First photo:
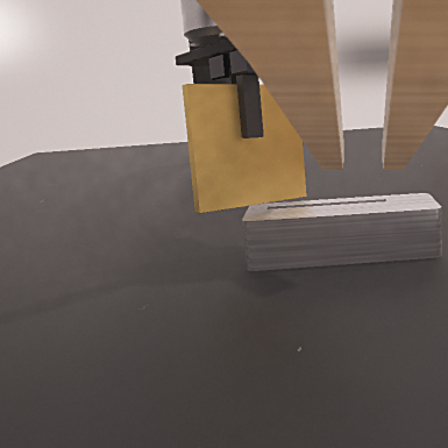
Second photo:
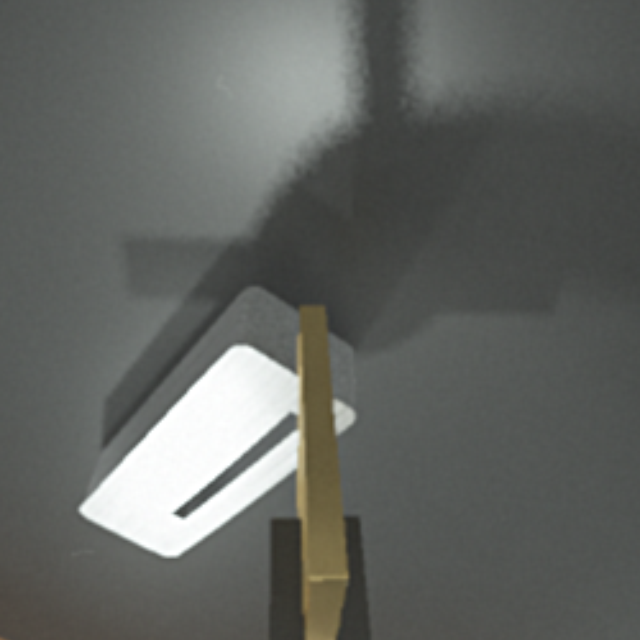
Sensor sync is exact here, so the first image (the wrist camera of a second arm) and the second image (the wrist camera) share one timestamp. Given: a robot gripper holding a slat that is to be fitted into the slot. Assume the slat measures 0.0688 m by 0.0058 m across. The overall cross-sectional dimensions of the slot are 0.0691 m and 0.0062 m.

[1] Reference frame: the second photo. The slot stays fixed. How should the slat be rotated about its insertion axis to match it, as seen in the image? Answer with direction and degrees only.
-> clockwise 37 degrees

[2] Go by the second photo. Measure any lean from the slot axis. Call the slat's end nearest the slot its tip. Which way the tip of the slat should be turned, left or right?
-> It should be turned to the right.

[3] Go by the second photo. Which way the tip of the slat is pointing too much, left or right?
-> It points too much to the left.

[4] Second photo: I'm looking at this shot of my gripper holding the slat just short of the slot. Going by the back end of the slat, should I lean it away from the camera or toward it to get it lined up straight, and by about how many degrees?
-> Toward the camera, 2°

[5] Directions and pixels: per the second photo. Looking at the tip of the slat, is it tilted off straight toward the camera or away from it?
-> Toward

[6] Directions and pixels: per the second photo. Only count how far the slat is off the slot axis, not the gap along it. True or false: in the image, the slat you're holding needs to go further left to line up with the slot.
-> True

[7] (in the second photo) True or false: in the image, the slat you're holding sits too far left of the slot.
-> False

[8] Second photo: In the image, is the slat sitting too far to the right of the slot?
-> Yes

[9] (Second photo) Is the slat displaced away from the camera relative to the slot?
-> No

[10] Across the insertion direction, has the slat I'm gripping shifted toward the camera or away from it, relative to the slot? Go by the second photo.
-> It has shifted toward the camera.

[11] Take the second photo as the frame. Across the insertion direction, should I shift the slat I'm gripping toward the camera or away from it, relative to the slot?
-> I should shift it away from the camera.
